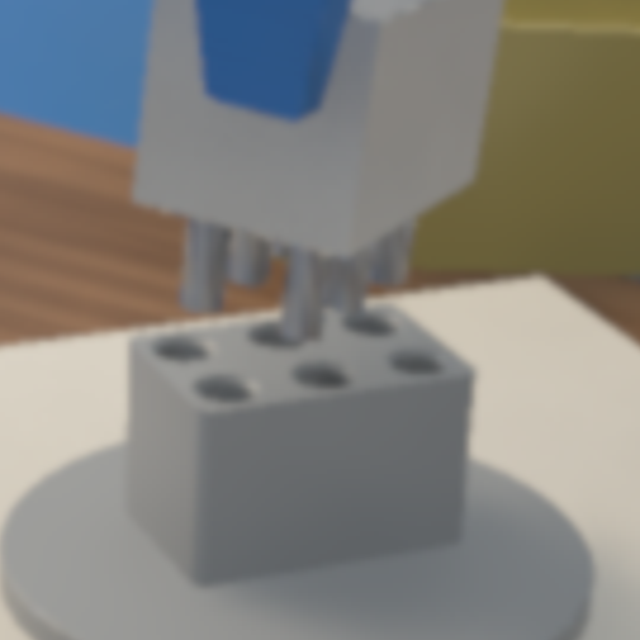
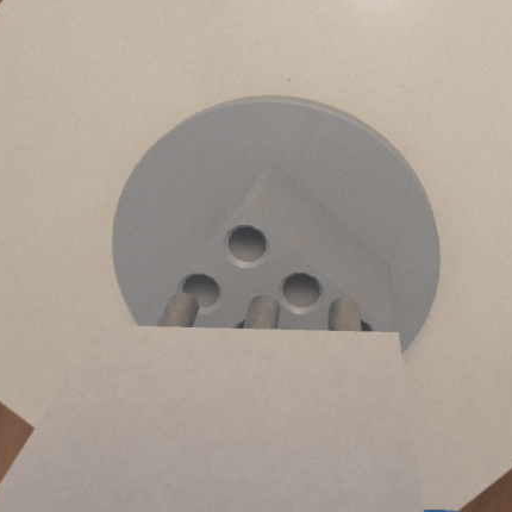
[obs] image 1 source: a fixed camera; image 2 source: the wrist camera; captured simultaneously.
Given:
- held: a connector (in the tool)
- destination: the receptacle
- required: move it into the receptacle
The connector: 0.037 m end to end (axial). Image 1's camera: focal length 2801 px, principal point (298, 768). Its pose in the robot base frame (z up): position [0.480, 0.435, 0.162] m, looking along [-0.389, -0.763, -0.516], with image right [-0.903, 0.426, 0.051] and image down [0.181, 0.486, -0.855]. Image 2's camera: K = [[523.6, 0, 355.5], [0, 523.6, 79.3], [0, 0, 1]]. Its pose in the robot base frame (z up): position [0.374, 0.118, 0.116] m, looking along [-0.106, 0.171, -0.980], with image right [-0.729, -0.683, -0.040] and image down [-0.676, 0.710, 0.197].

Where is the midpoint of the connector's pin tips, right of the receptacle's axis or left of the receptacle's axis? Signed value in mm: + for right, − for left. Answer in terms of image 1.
-1
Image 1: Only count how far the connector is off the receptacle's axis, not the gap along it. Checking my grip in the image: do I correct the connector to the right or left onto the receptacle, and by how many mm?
Right, 1 mm
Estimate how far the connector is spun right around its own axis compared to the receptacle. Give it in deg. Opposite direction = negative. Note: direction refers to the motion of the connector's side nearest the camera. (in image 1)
40.3
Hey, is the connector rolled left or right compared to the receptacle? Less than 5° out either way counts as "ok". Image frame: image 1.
right
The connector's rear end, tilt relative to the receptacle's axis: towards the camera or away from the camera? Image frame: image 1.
away
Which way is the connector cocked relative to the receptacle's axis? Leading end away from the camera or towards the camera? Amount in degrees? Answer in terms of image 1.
towards, 2.3°
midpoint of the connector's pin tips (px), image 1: (295, 292)
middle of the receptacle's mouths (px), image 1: (301, 354)
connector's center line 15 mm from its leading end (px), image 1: (313, 162)
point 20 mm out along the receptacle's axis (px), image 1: (311, 185)
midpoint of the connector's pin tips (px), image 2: (264, 342)
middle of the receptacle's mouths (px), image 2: (276, 316)
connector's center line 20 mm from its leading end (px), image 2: (239, 469)
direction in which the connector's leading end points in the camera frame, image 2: [-0.02, -0.26, 0.97]
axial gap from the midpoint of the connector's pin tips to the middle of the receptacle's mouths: 8 mm
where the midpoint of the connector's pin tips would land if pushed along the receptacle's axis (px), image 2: (273, 310)
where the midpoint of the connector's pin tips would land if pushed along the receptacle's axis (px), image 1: (291, 354)
